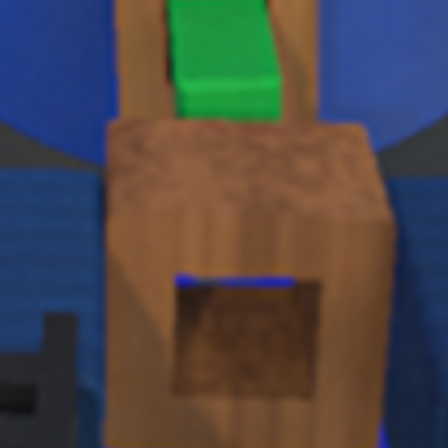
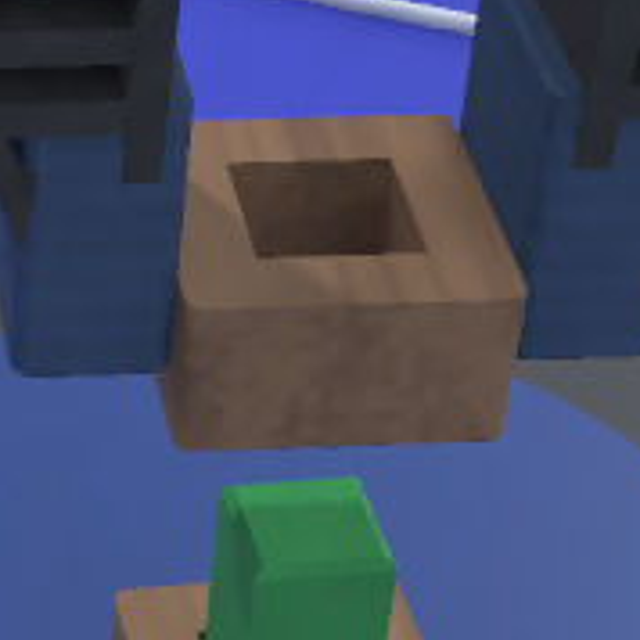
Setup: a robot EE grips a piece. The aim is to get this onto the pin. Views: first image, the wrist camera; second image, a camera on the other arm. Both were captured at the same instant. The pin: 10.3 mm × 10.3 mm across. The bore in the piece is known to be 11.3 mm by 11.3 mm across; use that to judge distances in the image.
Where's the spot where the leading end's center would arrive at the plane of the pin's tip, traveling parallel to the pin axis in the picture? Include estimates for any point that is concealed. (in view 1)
(217, 122)

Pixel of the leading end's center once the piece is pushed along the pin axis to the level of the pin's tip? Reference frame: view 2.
(287, 513)

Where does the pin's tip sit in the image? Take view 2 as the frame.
(308, 520)

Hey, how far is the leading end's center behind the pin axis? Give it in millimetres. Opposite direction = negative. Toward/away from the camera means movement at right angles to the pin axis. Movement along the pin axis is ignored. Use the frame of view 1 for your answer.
-1.1

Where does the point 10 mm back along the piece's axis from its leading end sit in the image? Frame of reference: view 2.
(322, 229)

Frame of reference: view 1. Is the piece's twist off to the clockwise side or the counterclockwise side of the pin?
clockwise

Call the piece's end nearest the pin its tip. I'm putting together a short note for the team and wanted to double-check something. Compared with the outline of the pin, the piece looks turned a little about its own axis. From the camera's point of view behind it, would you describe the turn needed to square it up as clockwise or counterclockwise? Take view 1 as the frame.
Counterclockwise

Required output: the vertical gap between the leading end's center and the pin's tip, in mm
14.7 mm

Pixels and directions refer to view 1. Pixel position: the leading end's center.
(231, 229)

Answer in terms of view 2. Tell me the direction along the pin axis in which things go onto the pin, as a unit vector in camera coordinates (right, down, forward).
[0.00, 0.82, 0.57]

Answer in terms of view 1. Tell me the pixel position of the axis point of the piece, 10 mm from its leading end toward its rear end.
(243, 320)

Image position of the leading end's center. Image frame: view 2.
(307, 349)

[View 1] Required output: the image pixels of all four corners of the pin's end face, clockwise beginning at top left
(184, 92), (274, 89), (275, 167), (187, 170)

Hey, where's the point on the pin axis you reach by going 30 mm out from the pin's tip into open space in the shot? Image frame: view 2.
(353, 169)

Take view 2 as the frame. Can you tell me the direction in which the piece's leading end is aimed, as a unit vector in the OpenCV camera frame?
[0.00, 0.82, 0.57]

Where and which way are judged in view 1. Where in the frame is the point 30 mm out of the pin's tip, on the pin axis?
(267, 386)

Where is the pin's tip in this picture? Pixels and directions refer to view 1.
(230, 130)

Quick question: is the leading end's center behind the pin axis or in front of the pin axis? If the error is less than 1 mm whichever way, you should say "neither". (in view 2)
neither
